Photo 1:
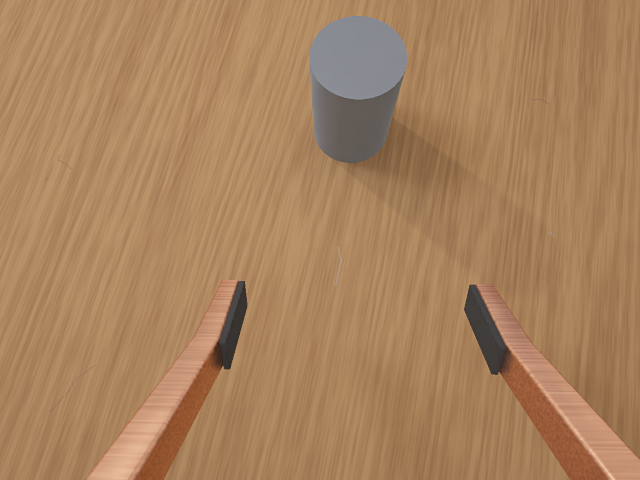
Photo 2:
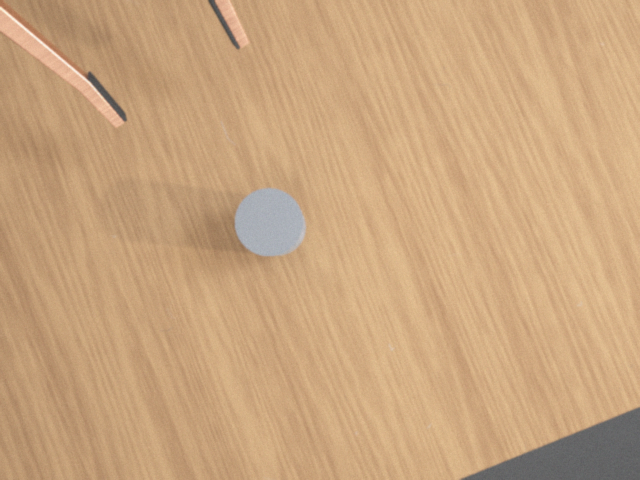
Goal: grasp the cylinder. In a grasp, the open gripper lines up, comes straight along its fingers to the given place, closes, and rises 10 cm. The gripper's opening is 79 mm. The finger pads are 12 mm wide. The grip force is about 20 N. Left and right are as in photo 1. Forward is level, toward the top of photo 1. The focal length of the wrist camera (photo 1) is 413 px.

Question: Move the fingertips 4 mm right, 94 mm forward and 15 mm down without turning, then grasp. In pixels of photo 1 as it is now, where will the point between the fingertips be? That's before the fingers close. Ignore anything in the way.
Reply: [357, 92]

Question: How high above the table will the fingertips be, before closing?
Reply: 46 mm

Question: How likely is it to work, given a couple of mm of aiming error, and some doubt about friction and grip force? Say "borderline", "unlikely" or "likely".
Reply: likely
